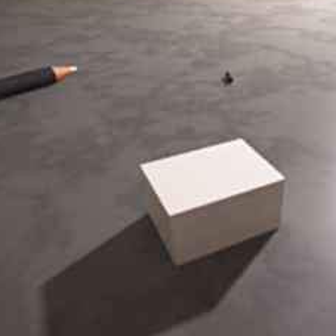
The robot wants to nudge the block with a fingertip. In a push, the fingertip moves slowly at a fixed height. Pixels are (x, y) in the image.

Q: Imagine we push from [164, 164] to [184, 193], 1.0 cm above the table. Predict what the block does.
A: It slides, and turns counterclockwise by about 20° (seen from above).
